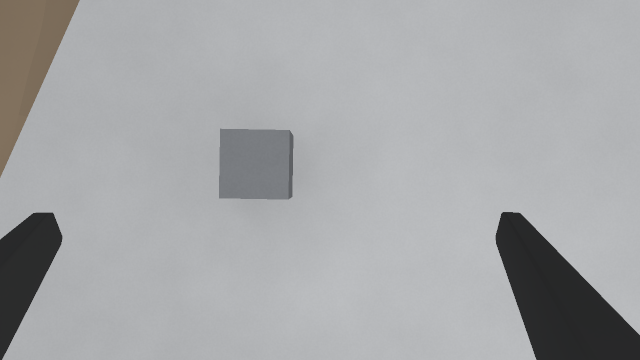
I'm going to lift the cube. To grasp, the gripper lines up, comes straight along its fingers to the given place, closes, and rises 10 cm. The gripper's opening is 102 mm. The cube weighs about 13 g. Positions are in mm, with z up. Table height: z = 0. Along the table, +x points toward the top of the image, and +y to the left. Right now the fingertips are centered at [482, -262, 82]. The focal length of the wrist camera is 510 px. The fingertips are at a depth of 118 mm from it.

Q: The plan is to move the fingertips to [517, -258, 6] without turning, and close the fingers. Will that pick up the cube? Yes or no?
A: Yes
